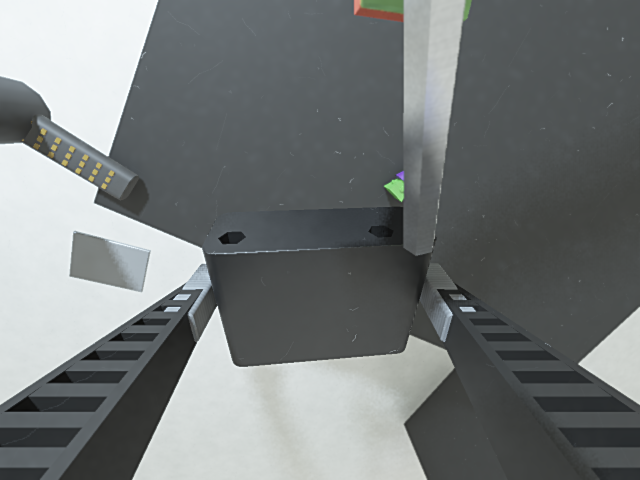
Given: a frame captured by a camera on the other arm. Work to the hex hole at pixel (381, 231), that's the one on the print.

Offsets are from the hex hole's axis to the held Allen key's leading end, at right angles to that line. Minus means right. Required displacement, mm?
12 mm
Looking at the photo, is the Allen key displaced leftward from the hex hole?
No
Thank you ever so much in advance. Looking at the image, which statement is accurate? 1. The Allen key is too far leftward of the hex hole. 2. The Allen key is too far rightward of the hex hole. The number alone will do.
2
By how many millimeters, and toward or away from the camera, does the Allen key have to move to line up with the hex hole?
15 mm away from the camera.
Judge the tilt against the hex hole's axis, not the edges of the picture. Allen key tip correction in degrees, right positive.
-8
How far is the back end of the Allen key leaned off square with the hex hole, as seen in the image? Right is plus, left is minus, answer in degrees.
-8°
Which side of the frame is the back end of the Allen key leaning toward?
Left
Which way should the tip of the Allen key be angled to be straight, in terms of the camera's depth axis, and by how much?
Toward the camera, 20°
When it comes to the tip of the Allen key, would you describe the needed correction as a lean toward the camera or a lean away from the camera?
Toward
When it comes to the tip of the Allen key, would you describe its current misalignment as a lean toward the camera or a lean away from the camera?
Away
